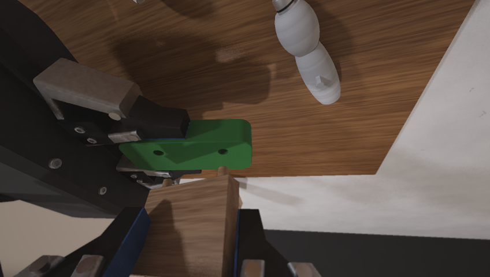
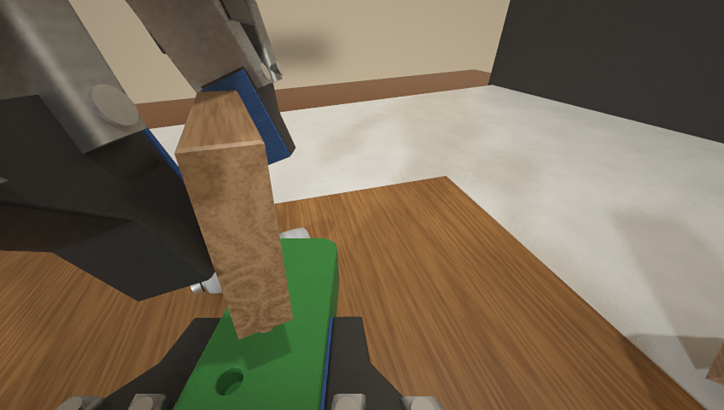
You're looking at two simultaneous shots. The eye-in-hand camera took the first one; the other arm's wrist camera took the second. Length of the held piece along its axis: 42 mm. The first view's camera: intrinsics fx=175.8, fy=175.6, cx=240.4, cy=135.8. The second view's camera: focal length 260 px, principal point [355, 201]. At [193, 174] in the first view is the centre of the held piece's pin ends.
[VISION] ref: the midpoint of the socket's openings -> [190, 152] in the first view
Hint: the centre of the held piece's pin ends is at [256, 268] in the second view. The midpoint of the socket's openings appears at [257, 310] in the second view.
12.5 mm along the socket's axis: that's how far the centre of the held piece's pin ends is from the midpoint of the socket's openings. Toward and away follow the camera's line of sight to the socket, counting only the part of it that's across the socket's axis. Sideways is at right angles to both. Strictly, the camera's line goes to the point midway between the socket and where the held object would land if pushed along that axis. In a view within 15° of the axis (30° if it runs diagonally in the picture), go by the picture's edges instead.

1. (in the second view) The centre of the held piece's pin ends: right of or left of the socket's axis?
Right
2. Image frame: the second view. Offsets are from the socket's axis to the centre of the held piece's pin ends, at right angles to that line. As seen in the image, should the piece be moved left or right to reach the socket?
Left
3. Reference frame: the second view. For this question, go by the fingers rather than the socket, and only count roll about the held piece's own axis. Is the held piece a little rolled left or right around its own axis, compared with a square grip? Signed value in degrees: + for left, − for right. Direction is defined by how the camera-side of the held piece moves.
-26
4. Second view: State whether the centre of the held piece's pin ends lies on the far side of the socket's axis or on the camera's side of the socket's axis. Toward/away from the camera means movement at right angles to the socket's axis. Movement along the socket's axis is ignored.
Far side
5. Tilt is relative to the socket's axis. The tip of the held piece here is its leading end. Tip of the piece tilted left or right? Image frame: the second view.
Left
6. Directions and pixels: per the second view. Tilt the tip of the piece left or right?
Right
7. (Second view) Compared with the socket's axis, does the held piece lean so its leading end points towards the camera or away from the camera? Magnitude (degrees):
Away, 2°
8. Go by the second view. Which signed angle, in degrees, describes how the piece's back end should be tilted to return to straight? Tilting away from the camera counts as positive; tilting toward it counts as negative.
+2°
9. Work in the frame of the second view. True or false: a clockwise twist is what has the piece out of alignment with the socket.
False
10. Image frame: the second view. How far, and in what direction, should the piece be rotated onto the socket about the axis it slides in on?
26 degrees clockwise
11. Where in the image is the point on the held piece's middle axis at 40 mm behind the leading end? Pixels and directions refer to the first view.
[175, 271]
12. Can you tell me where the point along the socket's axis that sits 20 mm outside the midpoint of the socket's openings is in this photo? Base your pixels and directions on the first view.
[183, 187]
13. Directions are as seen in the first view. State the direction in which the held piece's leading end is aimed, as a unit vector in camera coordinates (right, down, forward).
[0.02, -0.81, 0.58]
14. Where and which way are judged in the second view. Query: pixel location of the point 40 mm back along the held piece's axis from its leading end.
[220, 117]
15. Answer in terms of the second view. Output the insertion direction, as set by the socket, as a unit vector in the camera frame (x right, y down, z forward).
[0.03, 0.88, 0.48]
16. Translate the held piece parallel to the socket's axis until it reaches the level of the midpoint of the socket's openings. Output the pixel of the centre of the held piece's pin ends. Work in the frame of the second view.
[265, 300]
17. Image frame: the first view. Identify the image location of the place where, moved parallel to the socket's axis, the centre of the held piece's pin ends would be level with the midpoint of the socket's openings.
[197, 153]
